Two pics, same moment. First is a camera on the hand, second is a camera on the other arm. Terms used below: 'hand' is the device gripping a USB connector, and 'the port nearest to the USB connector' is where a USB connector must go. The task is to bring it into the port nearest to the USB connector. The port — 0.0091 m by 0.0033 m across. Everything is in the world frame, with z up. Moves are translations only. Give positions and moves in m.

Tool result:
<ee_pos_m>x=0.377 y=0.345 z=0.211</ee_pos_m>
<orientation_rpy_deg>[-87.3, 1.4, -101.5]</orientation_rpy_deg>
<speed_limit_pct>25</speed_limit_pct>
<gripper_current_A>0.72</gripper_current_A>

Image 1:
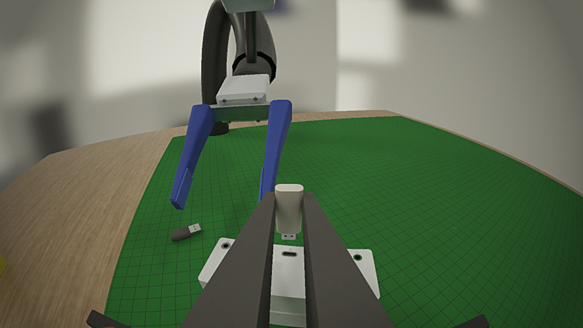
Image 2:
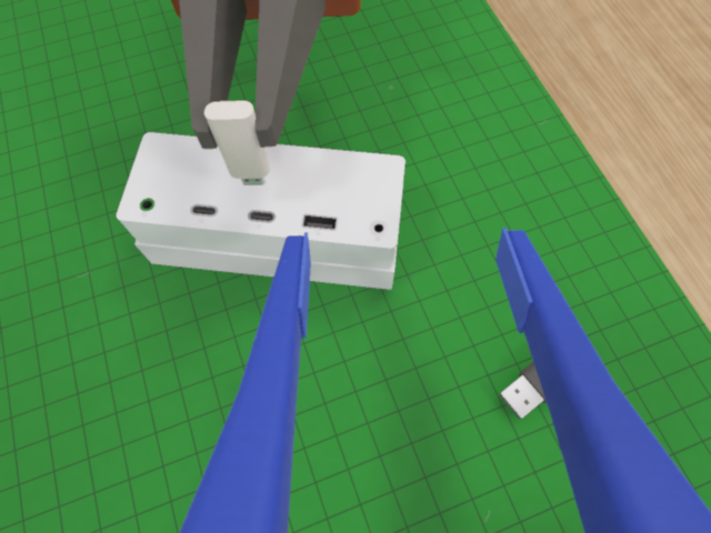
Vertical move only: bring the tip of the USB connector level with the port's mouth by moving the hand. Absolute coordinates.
x=0.377 y=0.345 z=0.193
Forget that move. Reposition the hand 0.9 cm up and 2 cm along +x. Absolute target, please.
x=0.397 y=0.345 z=0.220
